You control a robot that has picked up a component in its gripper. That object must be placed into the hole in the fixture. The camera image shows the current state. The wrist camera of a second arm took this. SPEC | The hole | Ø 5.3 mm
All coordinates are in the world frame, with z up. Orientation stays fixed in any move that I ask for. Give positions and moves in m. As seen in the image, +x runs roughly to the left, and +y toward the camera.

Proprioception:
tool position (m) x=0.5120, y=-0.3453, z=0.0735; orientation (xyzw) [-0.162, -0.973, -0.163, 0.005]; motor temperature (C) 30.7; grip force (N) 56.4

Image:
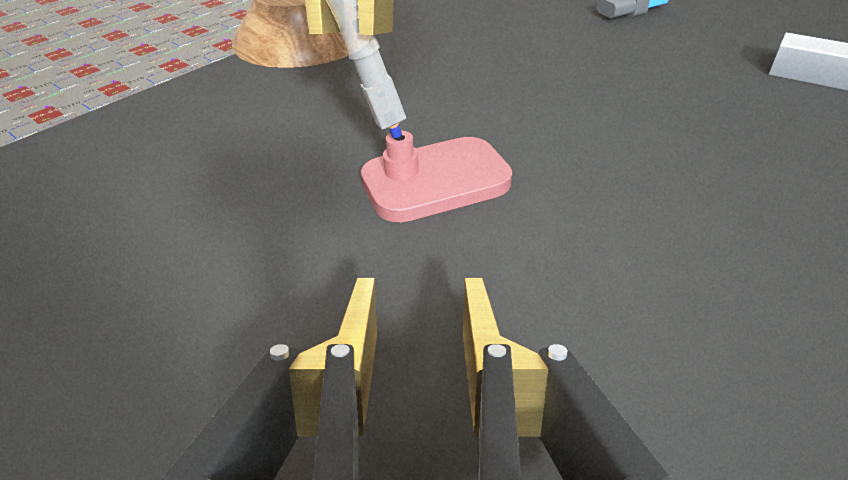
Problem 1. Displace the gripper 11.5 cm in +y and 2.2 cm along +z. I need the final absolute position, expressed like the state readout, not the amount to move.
x=0.5120, y=-0.2303, z=0.0955
